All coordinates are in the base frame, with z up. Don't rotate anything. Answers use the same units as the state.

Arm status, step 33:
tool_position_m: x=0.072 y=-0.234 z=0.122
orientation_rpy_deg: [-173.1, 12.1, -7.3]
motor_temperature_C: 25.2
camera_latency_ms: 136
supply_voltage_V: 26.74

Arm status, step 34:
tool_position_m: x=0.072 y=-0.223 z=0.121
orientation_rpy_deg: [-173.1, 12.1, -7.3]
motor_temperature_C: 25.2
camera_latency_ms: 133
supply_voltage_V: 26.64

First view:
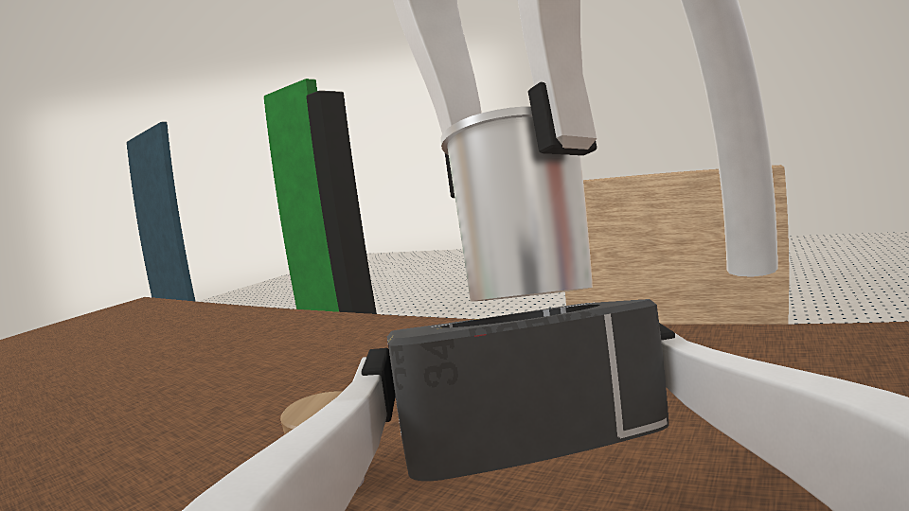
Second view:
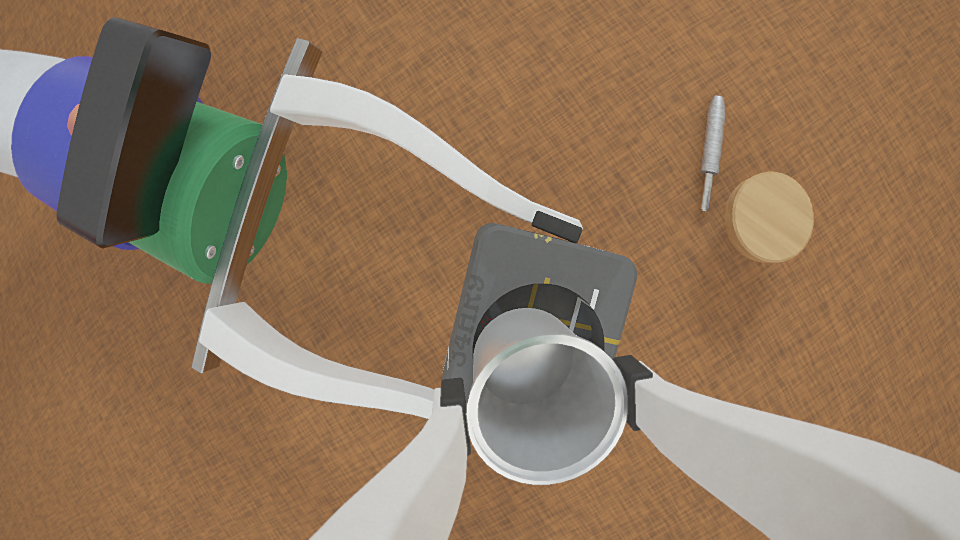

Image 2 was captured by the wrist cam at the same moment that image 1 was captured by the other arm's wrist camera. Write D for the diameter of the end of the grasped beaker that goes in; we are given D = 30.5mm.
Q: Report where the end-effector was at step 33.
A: x=0.072 y=-0.234 z=0.122
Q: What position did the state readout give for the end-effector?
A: x=0.072 y=-0.223 z=0.121
